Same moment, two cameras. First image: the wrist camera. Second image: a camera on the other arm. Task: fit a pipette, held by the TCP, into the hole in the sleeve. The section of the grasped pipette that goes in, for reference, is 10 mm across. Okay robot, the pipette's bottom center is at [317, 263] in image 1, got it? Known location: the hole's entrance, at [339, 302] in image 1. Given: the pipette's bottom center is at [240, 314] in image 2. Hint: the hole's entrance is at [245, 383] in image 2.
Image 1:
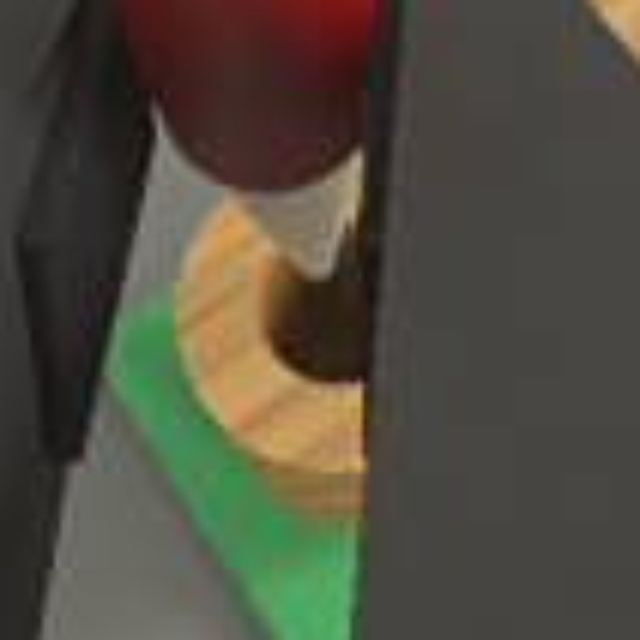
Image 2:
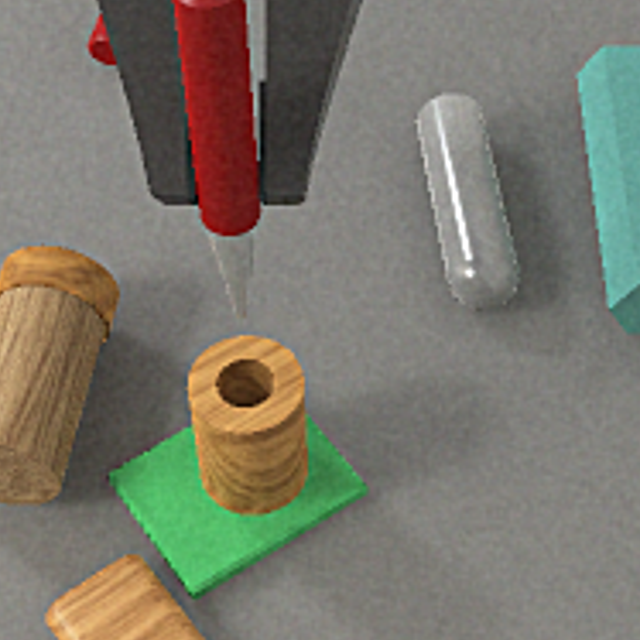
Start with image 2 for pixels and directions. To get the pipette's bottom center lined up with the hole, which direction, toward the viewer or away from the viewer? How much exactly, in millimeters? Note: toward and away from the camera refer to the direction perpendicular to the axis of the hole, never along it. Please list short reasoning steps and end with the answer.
Image 2: bottom at [240, 314], hole at [245, 383]
Image 1: bottom at [317, 263], hole at [339, 302]
Let g be the gap along the axis, d the offset away from image 2's camera, and s the offset to the right in image 2
s ≈ 0.4 mm
In image 2 it looks 13.2 mm out along the axis: 0.56 g + 0.83 d = 13.2
In image 1 it looks 2.6 mm out along the axis: 0.23 g - 0.96 d + 0.15 s = 2.6
Solving: g = 20.3 mm, d = 2.2 mm
So: Toward, 2.2 mm
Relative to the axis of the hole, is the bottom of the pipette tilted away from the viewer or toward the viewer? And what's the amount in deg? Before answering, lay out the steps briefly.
If it were straight, the pipette would be seen about 37° from end-on
It's seen about 35° from end-on
Its back end leans 37 - 35 = 2° toward the viewer, so its bottom points away from the viewer
So: Away, 2°
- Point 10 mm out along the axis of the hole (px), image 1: [330, 268]
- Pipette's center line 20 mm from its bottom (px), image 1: [291, 161]
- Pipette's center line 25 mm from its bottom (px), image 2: [232, 234]
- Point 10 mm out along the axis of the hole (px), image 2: [242, 354]
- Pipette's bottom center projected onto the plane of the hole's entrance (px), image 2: [246, 374]
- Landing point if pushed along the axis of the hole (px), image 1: [336, 332]
